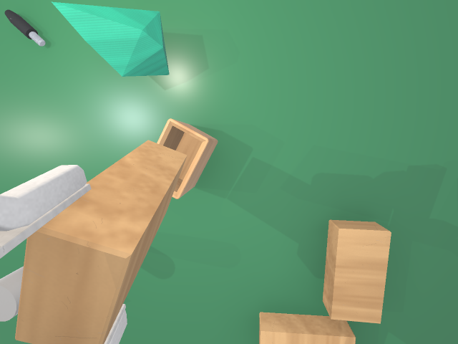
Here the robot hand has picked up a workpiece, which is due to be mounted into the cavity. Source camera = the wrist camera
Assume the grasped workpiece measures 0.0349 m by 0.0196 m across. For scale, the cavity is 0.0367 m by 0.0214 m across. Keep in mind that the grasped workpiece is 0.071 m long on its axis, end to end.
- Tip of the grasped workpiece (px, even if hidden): (158, 177)
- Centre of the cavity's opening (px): (173, 159)
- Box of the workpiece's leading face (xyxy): [132, 141, 185, 210]
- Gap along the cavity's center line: 27.3 mm
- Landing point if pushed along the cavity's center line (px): (175, 171)
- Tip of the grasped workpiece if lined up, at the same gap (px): (155, 163)
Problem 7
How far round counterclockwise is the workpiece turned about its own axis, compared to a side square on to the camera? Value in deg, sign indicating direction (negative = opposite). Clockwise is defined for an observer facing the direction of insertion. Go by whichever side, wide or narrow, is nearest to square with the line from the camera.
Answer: 16
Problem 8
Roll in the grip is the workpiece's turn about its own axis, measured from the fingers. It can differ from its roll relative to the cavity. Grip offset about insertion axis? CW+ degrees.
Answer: +25°
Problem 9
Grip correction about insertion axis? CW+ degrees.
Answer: -25°
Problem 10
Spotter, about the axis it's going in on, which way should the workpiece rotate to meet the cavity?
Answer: Clockwise
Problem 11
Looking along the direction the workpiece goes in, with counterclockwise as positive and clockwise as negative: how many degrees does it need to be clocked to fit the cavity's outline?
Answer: -5°
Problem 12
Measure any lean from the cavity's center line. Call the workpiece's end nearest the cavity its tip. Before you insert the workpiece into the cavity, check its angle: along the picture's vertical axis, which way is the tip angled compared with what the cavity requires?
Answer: Up
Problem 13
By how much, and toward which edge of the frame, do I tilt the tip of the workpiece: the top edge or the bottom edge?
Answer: 15° toward the bottom edge
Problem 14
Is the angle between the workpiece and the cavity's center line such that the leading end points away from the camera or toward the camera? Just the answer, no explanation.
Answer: Away
